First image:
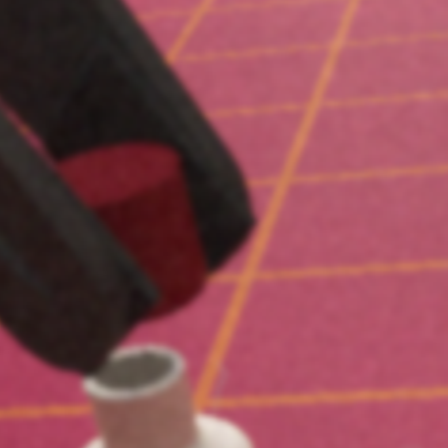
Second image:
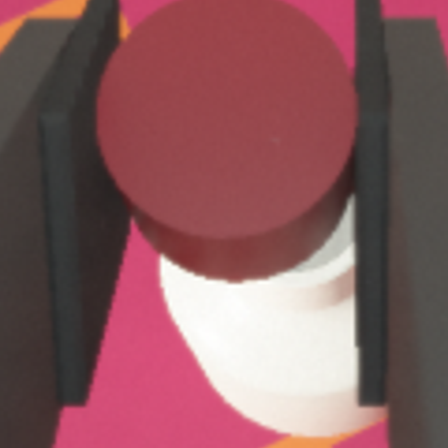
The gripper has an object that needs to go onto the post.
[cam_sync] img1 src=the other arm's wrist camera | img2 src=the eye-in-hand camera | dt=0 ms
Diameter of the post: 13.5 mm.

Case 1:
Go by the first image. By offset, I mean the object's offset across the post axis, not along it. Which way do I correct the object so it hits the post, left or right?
left
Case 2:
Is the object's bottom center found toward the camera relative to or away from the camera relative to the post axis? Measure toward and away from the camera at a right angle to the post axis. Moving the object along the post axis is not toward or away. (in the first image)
Away
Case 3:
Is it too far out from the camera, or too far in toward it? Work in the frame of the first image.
Too far out from the camera, 2.4 mm.
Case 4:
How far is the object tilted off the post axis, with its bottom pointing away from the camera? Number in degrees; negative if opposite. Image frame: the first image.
+0.3
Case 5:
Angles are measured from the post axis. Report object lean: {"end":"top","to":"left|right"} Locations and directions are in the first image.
{"end":"top","to":"left"}
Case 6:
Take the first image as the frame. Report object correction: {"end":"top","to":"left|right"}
{"end":"top","to":"right"}
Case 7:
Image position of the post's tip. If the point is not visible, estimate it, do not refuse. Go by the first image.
[133, 370]
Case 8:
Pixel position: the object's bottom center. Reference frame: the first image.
[140, 294]
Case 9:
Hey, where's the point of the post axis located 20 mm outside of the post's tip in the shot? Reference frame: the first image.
[94, 219]
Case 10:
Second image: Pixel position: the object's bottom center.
[238, 169]
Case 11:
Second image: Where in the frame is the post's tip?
[296, 206]
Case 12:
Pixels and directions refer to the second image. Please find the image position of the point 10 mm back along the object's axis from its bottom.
[231, 132]
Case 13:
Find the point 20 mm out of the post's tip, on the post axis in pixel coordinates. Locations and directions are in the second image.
[281, 130]
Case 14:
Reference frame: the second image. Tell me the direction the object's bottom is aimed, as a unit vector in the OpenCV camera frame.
[0.00, 0.30, 0.96]
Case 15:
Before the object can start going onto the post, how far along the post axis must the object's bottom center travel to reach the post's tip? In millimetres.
8.7 mm
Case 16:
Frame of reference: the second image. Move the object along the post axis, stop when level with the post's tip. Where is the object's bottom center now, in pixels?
[247, 200]
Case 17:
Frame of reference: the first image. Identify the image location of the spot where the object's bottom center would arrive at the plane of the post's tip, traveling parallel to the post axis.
[155, 357]
